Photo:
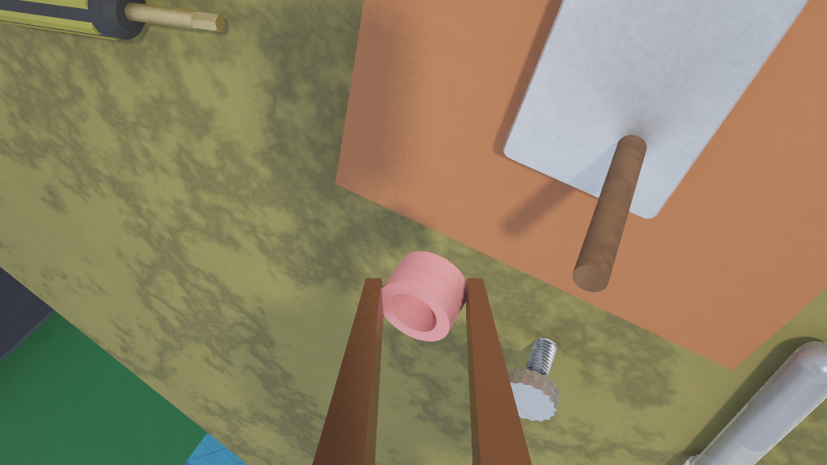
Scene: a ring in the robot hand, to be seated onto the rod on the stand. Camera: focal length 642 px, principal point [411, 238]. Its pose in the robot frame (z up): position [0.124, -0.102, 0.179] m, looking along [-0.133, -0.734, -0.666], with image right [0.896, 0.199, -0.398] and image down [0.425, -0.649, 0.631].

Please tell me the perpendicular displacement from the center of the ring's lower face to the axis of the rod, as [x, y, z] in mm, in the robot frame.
[31.1, 10.8, 0.0]

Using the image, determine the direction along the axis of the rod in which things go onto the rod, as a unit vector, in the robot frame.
[0.00, 0.00, -1.00]

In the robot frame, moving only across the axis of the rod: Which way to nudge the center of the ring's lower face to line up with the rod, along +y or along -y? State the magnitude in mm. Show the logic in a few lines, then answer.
Move right ≈ 31.5 mm, along [1.00, 0.04, 0.00]
Move farther from the camera ≈ -9.4 mm, along [0.04, -1.00, 0.00]
y: 31.5 × 0.04 + -9.4 × -1.0 = 10.7 mm
So: +y, 10.7 mm

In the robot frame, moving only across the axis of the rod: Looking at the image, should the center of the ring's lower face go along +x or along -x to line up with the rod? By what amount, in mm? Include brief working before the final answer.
Move right ≈ 31.5 mm, along [1.00, 0.04, 0.00]
Move farther from the camera ≈ -9.4 mm, along [0.04, -1.00, 0.00]
x: 31.5 × 1.0 + -9.4 × 0.04 = 31.1 mm
So: +x, 31.1 mm

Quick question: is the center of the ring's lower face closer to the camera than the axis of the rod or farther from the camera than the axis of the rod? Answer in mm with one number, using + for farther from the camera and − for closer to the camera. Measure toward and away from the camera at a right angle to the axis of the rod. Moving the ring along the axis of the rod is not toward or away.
9.4

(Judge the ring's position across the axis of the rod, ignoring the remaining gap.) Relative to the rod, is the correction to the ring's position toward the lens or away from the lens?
Toward the lens

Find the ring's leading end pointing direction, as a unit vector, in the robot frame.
[0.05, 0.02, -1.00]

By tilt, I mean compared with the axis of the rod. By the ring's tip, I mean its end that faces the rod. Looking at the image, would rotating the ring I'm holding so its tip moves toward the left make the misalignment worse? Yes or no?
No

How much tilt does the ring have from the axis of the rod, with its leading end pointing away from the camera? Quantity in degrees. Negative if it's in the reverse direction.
-1
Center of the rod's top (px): [590, 279]
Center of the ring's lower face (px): [434, 279]
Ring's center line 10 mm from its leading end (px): [414, 310]
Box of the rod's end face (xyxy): [572, 265, 608, 292]
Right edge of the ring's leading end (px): [468, 296]
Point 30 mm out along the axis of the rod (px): [556, 385]
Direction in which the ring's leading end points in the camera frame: [0.44, -0.62, 0.65]
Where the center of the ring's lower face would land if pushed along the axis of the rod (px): [450, 250]
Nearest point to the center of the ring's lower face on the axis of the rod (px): [579, 313]
